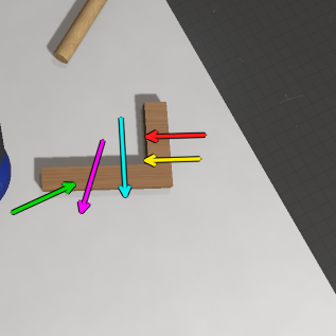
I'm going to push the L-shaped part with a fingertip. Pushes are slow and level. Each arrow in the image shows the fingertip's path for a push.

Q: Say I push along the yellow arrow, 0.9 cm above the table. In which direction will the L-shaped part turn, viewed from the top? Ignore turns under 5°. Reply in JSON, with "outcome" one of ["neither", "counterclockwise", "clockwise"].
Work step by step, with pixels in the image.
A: The push goes from (199, 158) to (145, 160).
In the image, it goes mostly left.
The center of mass is at (123, 163).
The push's line passes through the center of mass.
Pushing left, through the center of mass, slides it with almost no turn.
Answer: {"outcome": "neither"}
